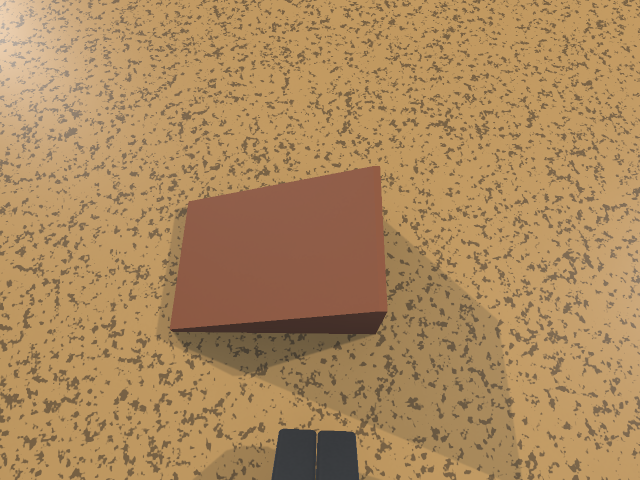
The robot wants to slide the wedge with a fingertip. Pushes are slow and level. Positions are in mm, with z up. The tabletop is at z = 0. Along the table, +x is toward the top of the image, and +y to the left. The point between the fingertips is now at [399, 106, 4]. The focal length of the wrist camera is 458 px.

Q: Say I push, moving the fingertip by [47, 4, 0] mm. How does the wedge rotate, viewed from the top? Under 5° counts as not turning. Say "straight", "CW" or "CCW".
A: straight
